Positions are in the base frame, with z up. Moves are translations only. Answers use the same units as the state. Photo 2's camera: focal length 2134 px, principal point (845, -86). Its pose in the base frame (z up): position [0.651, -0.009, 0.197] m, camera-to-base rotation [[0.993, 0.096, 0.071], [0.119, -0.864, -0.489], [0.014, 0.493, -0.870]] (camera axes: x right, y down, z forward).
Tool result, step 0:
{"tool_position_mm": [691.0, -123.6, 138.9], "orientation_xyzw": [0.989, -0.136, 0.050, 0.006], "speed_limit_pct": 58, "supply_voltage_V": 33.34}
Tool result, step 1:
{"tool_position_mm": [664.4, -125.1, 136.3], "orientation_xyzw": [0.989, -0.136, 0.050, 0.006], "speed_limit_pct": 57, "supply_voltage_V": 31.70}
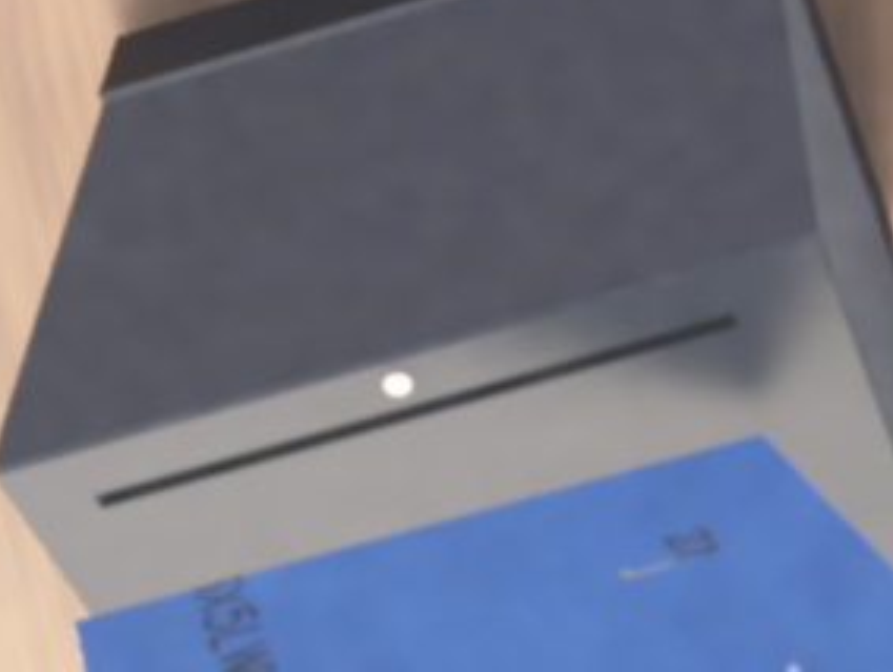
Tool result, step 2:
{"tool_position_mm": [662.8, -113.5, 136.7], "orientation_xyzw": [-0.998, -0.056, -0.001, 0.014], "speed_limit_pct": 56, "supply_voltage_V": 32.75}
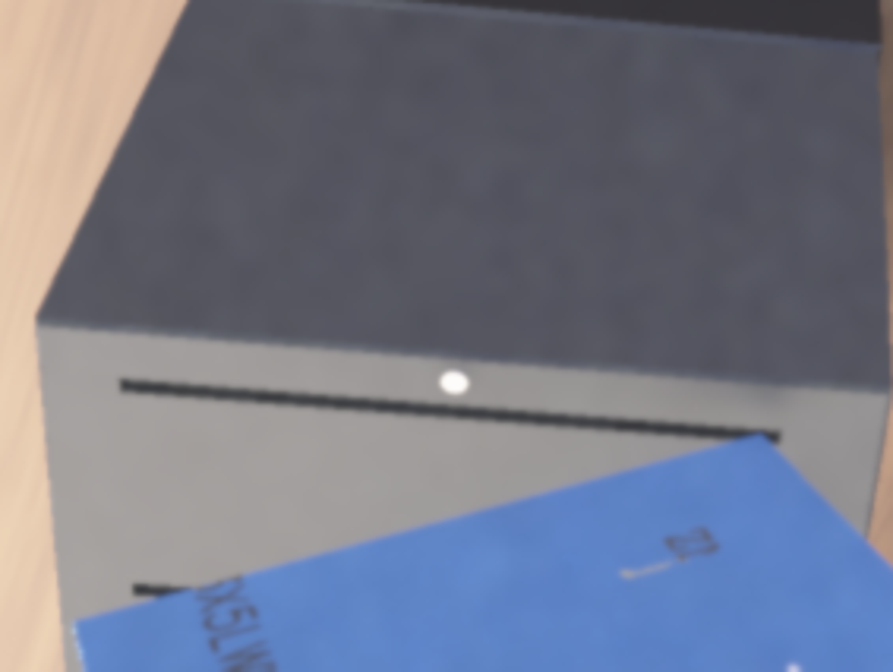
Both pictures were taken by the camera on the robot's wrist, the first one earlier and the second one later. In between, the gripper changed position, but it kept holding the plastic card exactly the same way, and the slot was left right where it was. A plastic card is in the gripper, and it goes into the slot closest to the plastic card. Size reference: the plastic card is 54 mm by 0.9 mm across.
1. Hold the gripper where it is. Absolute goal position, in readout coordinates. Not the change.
[662.8, -113.5, 136.7]
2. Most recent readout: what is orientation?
[-0.998, -0.056, -0.001, 0.014]
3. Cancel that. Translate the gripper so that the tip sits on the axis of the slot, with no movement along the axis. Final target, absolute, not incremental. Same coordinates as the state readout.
[662.0, -114.4, 136.7]
